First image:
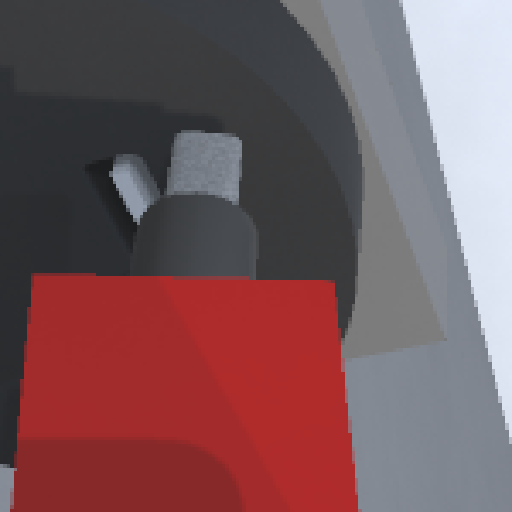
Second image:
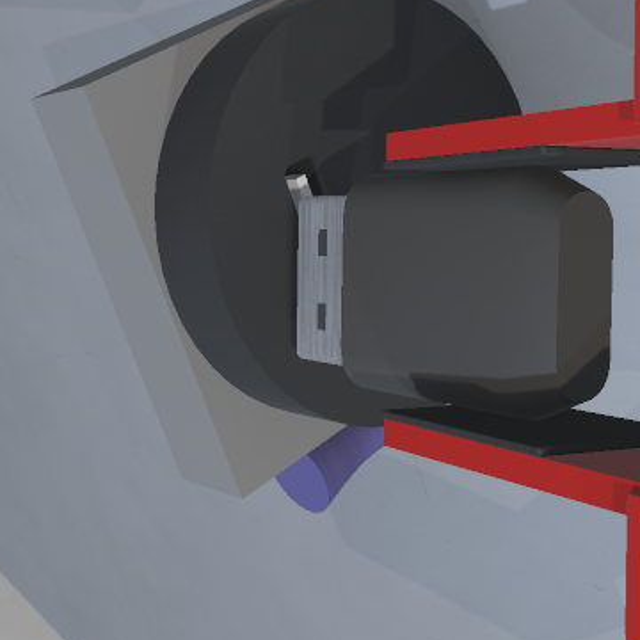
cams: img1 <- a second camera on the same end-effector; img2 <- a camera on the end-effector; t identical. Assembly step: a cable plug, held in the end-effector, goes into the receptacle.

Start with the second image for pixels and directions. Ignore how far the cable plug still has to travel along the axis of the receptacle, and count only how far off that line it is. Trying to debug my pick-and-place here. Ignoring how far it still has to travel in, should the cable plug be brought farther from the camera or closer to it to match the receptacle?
Farther
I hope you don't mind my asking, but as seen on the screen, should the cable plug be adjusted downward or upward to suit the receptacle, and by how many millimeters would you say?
Upward, 6.5 mm
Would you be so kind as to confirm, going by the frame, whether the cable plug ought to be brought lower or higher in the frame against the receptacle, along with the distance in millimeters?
Higher, 6.5 mm
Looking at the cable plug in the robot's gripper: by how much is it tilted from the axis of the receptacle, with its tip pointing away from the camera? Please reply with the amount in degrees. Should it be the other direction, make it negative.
2
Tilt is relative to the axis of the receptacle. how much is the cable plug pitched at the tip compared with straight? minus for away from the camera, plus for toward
-2°
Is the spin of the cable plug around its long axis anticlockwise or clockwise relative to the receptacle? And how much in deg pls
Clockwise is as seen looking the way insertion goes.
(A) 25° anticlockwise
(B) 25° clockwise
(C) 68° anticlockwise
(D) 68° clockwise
B
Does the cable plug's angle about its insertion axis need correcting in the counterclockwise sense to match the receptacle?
Yes.
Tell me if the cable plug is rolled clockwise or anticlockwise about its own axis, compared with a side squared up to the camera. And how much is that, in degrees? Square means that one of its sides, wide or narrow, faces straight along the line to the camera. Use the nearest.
Anticlockwise, 4°
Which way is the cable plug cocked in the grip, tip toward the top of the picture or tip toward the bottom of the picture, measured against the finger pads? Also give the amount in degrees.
Up, 1°
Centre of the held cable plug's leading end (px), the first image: (202, 230)
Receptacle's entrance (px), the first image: (155, 248)
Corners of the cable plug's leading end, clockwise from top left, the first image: (174, 128), (243, 133), (227, 320), (166, 315)
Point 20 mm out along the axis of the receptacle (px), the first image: (125, 385)
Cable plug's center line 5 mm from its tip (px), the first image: (198, 263)
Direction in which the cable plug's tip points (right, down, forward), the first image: [0.09, -0.74, 0.67]
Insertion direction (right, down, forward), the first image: [0.13, -0.74, 0.66]
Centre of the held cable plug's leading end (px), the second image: (314, 277)
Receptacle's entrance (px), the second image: (323, 234)
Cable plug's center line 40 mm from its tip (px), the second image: (540, 293)
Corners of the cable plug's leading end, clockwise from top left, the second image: (297, 196), (333, 197), (330, 356), (295, 358)
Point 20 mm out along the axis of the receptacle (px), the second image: (424, 234)
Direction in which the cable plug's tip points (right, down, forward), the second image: [-0.44, -0.04, 0.90]
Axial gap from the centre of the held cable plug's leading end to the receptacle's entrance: 3.9 mm
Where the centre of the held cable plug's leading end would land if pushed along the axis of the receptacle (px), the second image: (296, 276)
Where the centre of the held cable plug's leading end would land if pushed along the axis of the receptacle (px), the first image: (207, 205)
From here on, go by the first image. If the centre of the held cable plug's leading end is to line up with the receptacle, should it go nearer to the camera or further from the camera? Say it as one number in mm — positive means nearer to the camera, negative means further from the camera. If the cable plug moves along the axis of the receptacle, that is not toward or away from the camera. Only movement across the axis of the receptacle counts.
-6.9
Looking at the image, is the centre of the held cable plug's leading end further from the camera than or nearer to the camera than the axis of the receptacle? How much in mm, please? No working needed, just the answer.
Nearer, 6.9 mm
